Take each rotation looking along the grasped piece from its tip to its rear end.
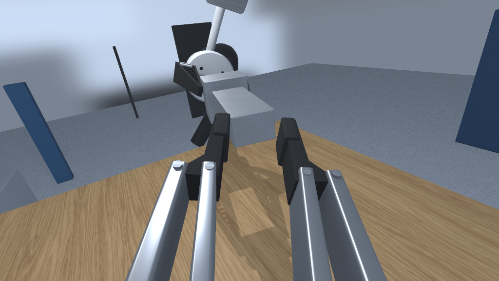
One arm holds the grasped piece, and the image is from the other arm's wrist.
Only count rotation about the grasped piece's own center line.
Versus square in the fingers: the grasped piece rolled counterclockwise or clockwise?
Counterclockwise

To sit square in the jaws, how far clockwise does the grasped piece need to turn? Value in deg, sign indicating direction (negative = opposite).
20
